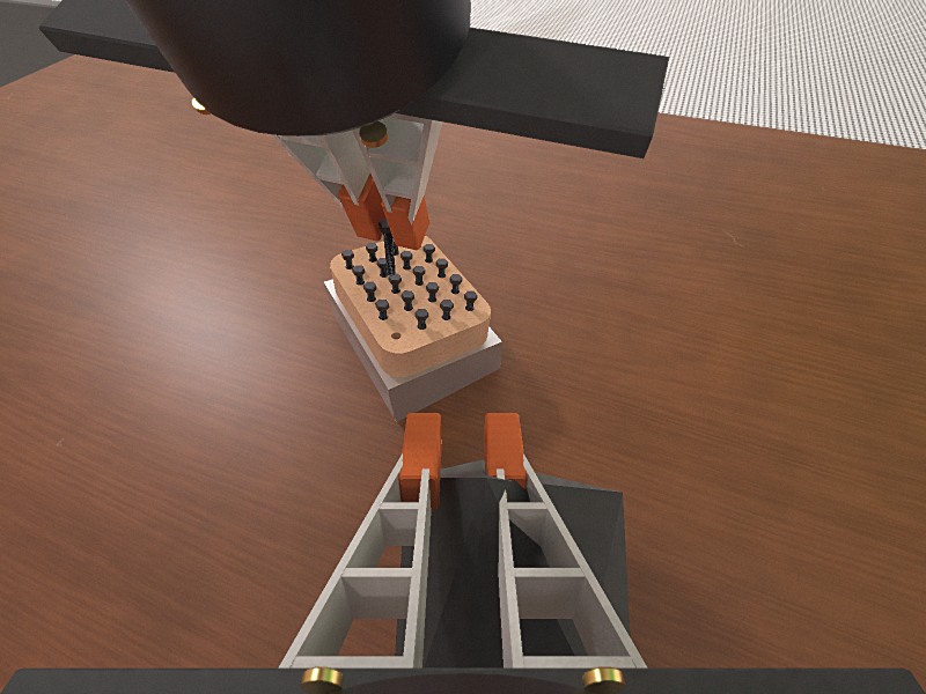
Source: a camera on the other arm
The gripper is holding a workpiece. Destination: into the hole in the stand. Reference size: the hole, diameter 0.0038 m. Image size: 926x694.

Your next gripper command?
It's lined up and straight, so slide it straight in.
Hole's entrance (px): (396, 335)
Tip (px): (391, 273)
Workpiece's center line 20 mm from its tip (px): (387, 222)
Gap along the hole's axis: 32 mm
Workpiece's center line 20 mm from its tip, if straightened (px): (387, 222)
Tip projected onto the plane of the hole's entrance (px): (396, 336)
